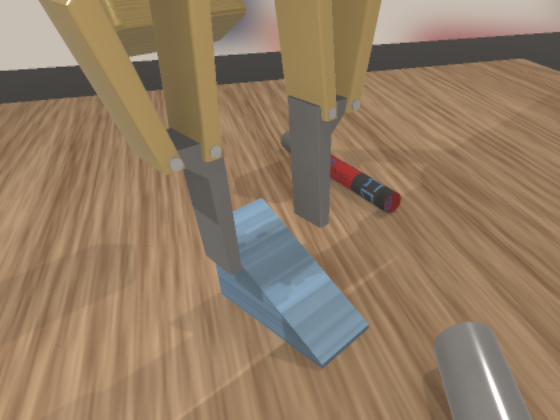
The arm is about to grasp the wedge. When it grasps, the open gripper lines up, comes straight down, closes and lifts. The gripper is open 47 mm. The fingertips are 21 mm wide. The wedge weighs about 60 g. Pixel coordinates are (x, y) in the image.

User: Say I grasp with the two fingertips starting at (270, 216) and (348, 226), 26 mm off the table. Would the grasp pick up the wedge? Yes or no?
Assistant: No
